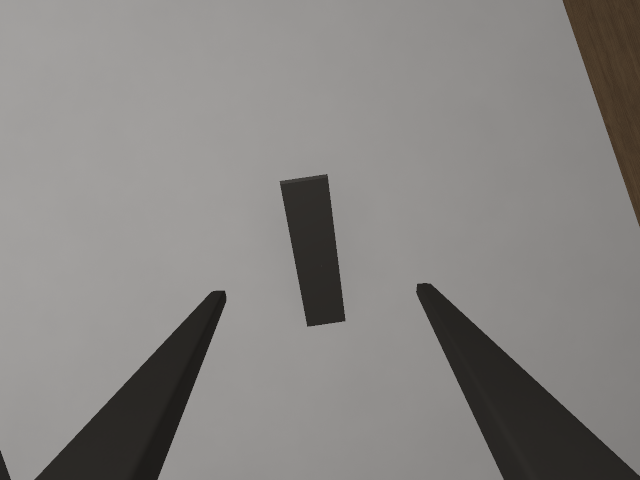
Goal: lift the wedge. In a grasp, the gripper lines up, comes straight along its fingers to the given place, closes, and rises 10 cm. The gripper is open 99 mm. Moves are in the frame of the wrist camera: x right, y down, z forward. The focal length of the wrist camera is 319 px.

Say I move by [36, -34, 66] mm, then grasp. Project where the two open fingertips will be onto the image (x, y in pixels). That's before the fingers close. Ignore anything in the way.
[302, 232] and [439, 227]

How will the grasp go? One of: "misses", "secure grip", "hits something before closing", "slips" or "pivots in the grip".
hits something before closing
